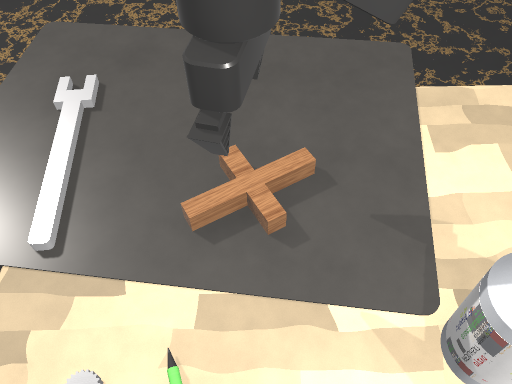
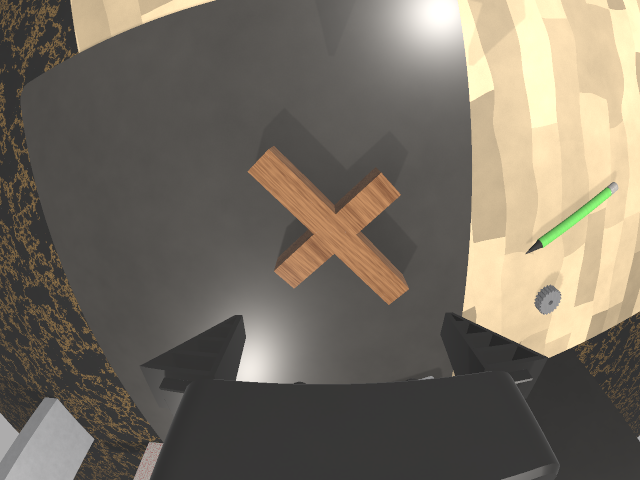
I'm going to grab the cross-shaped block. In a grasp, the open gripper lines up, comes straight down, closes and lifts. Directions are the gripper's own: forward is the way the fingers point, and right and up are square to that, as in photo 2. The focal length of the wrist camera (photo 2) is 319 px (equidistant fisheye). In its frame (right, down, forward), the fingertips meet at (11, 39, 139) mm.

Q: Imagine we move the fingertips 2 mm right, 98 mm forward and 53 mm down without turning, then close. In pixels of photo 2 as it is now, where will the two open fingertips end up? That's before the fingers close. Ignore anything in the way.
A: (280, 304) and (394, 303)

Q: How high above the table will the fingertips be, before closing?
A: 16 mm

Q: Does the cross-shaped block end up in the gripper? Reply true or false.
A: false
